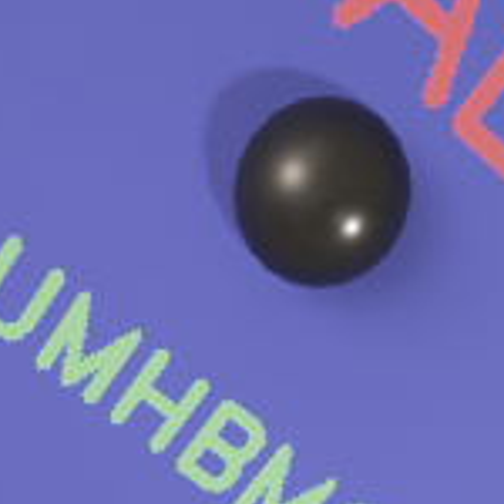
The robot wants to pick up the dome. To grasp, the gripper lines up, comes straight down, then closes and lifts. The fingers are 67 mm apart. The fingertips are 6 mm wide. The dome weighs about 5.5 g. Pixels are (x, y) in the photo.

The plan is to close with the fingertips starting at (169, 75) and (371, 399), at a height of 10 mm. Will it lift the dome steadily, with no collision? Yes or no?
No
